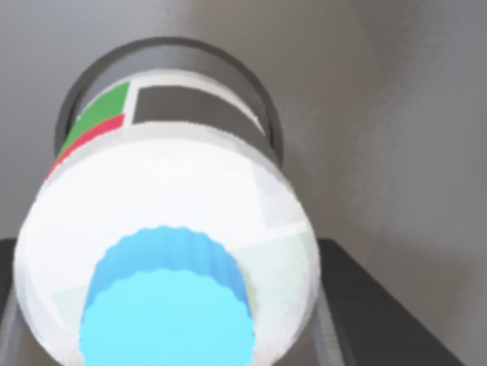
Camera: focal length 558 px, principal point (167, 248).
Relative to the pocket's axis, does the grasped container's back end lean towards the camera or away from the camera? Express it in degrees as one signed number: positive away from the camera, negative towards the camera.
0.2
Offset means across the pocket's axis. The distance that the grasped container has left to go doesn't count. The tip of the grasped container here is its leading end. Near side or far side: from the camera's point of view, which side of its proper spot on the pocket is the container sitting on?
Far side
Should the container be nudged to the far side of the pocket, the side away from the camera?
No
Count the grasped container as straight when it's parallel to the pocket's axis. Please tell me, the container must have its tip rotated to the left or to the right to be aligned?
To the right.
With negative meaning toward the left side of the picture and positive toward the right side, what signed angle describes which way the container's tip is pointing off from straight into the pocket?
-2.5°
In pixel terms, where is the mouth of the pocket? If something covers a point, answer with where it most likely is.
(167, 157)
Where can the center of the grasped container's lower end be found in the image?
(167, 171)
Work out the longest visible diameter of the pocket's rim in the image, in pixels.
212 px
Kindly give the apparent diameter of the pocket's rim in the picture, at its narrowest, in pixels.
203 px
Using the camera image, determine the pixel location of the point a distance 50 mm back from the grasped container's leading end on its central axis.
(167, 290)
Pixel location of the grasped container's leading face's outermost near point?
(178, 77)
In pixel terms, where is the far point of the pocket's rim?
(156, 250)
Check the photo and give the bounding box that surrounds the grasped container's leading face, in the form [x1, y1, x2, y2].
[75, 77, 258, 251]
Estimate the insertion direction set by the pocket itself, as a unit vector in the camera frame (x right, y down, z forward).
[0.04, -0.47, 0.88]
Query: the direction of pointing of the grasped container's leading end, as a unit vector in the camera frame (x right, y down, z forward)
[0.00, -0.48, 0.88]
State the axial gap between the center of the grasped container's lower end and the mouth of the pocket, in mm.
6 mm
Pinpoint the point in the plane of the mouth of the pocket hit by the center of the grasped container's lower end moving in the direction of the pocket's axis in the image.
(168, 163)
